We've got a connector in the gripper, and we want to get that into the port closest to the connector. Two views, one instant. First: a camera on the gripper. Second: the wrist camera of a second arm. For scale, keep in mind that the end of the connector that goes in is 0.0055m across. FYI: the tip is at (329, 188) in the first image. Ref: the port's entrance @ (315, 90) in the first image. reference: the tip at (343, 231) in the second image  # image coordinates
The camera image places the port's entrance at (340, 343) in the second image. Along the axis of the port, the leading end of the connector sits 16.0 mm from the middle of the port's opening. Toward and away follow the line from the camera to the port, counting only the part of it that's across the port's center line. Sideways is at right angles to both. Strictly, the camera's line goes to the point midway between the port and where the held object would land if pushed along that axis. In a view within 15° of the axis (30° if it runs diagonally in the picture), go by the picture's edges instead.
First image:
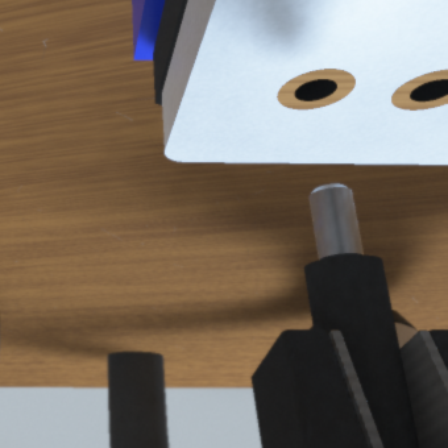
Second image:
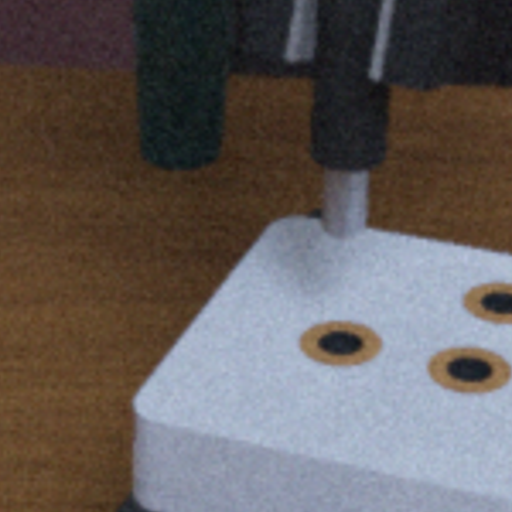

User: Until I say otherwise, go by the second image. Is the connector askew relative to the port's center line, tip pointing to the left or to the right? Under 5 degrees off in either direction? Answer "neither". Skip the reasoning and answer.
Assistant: neither

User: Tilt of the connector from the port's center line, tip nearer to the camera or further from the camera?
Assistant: further
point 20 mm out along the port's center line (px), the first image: (335, 213)
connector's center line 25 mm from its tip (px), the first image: (360, 370)
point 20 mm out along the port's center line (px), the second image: (346, 200)
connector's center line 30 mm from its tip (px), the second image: (356, 12)
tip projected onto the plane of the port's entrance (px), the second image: (338, 345)
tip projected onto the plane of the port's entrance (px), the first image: (313, 92)
